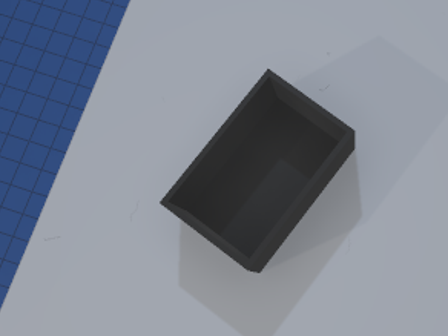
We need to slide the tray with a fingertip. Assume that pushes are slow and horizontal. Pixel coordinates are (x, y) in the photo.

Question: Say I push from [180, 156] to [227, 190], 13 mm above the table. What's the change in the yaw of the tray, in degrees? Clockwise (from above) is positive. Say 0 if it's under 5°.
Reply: -26
